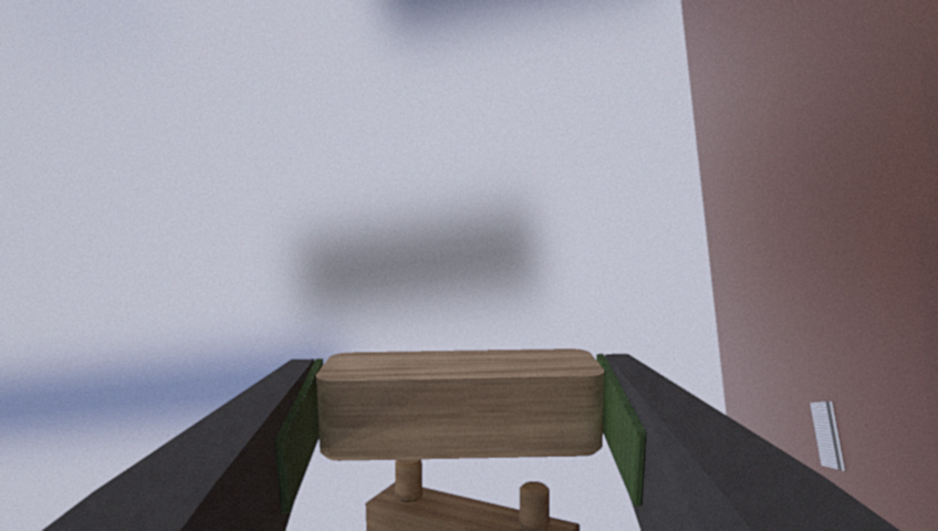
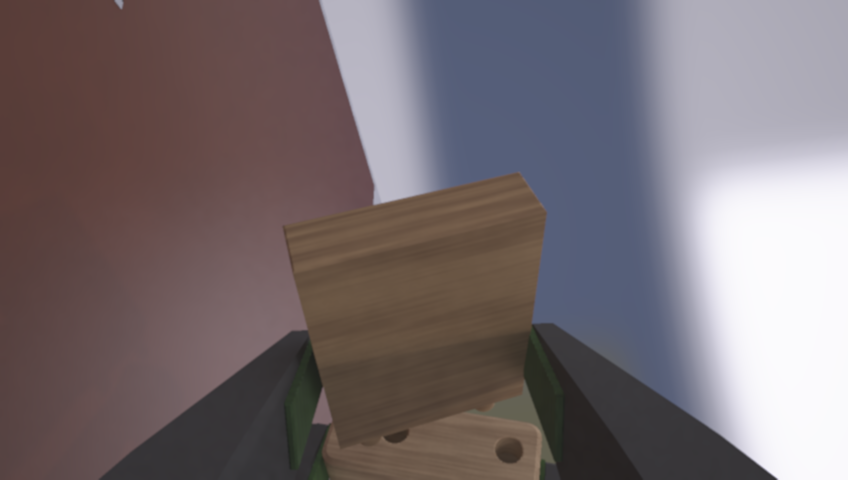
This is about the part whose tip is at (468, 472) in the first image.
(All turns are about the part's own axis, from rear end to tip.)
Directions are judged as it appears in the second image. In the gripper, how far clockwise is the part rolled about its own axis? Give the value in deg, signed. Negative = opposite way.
-16
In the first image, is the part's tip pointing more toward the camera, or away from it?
Toward
